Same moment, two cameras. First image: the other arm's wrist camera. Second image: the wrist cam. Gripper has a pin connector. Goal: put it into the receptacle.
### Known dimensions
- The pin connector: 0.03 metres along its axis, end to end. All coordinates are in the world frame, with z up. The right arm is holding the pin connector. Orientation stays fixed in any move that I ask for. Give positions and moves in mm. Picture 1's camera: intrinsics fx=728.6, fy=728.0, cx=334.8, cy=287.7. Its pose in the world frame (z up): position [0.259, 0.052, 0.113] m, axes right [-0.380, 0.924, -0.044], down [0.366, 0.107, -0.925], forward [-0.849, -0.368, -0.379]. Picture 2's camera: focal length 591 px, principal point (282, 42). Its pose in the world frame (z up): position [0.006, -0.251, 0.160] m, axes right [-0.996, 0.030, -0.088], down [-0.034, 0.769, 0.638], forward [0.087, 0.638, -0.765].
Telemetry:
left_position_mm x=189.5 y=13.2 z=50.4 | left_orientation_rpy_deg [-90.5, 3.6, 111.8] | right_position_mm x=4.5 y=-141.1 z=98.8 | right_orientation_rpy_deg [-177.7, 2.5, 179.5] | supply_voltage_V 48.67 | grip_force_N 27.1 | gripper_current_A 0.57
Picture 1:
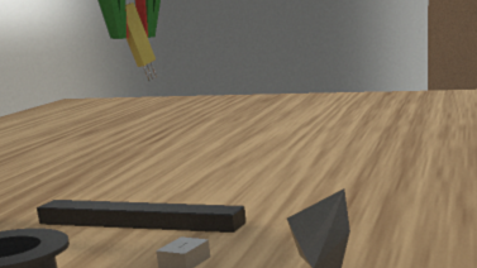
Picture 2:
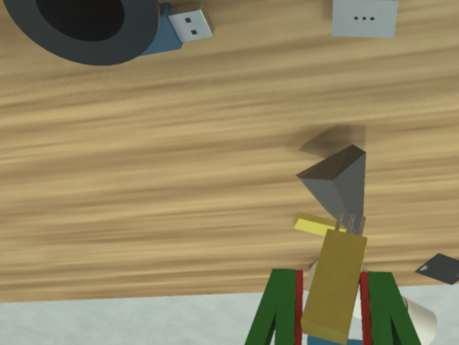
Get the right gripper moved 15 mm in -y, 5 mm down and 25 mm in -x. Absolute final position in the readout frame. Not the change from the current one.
x=-20.5 y=-156.1 z=93.8
